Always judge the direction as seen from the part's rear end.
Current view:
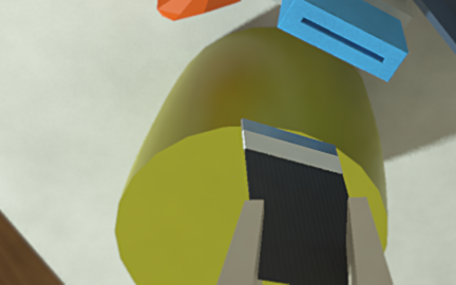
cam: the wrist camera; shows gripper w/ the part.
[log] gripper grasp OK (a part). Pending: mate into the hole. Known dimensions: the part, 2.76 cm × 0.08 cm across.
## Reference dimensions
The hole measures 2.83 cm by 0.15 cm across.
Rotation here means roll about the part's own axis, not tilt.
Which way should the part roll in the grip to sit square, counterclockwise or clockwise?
counterclockwise
